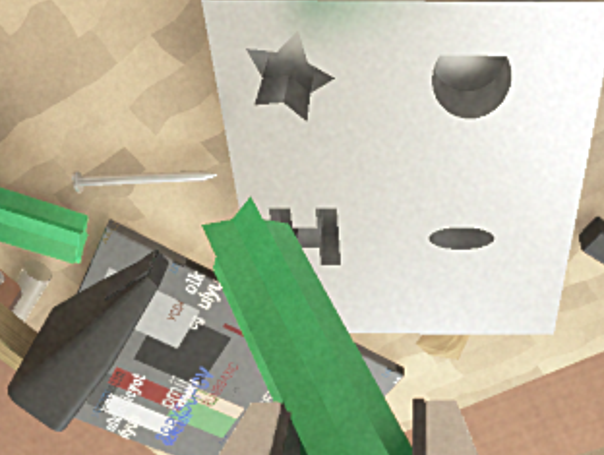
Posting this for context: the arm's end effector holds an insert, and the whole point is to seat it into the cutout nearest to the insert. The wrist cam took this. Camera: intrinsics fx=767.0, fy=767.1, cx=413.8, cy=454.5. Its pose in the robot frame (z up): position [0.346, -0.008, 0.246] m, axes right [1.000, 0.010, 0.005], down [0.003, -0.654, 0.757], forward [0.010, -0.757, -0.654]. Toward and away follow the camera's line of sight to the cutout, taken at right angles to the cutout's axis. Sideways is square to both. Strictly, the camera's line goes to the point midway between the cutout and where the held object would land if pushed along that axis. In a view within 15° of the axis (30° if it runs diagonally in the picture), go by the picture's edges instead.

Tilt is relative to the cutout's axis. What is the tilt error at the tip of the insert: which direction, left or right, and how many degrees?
Left, 26°
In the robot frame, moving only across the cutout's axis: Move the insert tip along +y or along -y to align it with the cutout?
+y
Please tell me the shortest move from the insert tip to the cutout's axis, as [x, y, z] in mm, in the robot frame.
[3.0, 4.1, 0.0]
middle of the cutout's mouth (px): [288, 78]
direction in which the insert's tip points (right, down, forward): [-0.42, -0.76, 0.49]
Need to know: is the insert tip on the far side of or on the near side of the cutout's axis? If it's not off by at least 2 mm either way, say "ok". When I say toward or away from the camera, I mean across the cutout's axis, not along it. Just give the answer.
far side
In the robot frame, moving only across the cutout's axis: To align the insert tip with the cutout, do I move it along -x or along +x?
+x
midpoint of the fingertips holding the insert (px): [356, 431]
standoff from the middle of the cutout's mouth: 65.0 mm
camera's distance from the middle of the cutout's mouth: 22.2 cm
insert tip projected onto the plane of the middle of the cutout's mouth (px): [278, 93]
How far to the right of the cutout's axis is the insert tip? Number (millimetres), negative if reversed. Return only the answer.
-1.4
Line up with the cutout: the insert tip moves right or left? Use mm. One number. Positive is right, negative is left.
1.4
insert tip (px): [243, 235]
